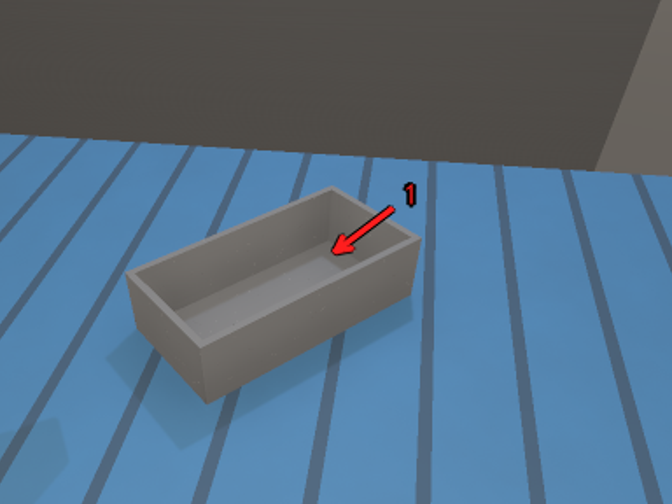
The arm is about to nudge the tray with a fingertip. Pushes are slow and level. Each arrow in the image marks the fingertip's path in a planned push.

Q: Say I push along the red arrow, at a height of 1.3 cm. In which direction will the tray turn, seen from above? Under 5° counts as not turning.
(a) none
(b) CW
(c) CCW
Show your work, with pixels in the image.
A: The push goes from (391, 209) to (335, 251).
In the image, it goes mostly left.
The center of mass is at (275, 291).
The push's line passes through the center of mass.
Pushing left, through the center of mass, slides it with almost no turn.
Answer: a
